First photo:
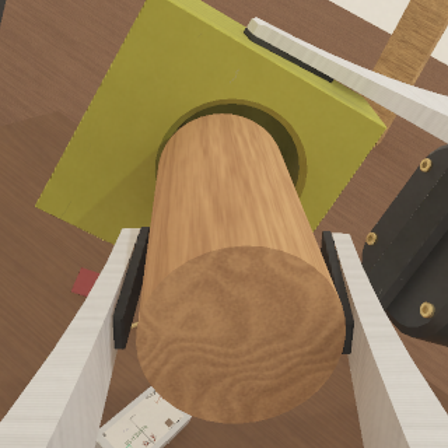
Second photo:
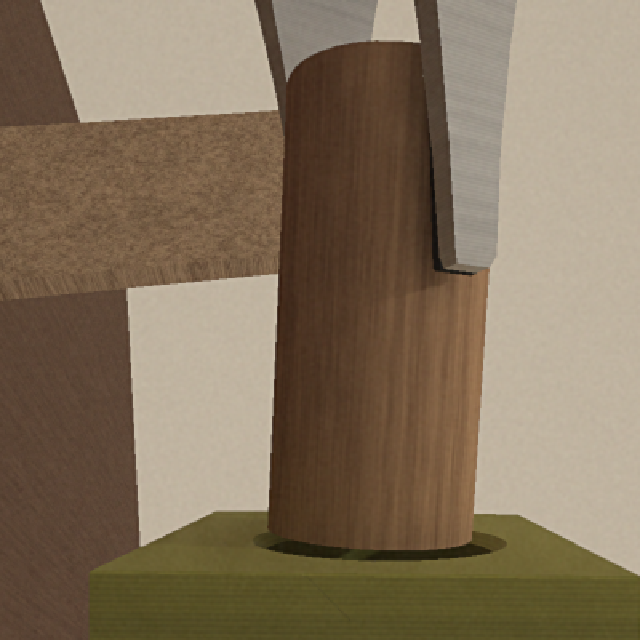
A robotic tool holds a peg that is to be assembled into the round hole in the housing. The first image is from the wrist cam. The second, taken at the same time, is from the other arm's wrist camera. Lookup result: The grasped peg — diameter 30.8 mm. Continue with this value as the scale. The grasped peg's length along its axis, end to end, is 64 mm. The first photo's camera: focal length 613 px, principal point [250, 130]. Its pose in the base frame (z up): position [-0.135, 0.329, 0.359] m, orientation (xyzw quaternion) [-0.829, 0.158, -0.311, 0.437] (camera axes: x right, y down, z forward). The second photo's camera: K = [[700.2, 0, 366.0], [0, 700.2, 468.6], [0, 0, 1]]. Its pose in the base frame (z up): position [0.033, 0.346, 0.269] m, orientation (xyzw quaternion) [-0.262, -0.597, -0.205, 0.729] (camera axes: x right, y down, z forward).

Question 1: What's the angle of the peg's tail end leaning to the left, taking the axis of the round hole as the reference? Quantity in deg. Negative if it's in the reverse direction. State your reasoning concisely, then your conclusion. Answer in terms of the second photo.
Tip at [369, 530]
50 mm back along its center line: [387, 194]
If it were straight, that would be at [373, 197]
The difference has a component of 14.5 px to the right
At about 6.75 px/mm, that's 14.5 / 6.75 = 2.1 mm
Its tail end leans asin(2.1 / 50) = 2° that way, so its tip points to the left
Answer: -2
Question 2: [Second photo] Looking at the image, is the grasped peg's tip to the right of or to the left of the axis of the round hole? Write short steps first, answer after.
Tip at [369, 530], round hole at [379, 539]
Gap along the axis ≈ 0.9 mm
Pushed straight in, it lands at [369, 537]
Its miss has a component of 9.5 px to the left
Scale that way ≈ 6.63 px/mm
Offset = 9.5 / 6.63 = 1.4 mm
Answer: Left
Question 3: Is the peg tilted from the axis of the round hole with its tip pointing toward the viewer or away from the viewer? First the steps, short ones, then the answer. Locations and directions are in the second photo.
Tip at [369, 530]
50 mm back along its center line: [387, 194]
If it were straight, that would be at [373, 197]
The difference has a component of 3.4 px toward the viewer
At about 2.34 px/mm, that's 3.4 / 2.34 = 1.5 mm
Its tail end leans asin(1.5 / 50) = 2° that way, so its tip points away from the viewer
Answer: Away
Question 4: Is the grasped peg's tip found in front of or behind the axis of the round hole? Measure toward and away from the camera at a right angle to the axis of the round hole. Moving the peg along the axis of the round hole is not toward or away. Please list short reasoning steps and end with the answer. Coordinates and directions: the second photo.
The second photo: tip at [369, 530], round hole at [379, 539]
The first photo: tip at [221, 173], round hole at [231, 171]
Let g be the gap along the axis, d the offset away from the second photo's camera, and s the offset to the right in the second photo
s ≈ -1.4 mm
In the second photo it looks 1.2 mm out along the axis: 0.99 g + 0.14 d = 1.2
In the first photo it looks -2.5 mm across the axis (right is positive): -0.83 d + 0.55 s = -2.5
Solving: g = 0.9 mm, d = 2.1 mm
Answer: Behind
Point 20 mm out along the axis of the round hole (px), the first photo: [233, 208]
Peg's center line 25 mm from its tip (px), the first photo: [227, 220]
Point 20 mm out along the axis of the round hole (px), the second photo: [380, 404]
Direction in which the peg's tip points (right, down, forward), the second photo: [-0.05, 1.00, 0.07]
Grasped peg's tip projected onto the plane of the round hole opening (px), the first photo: [221, 172]
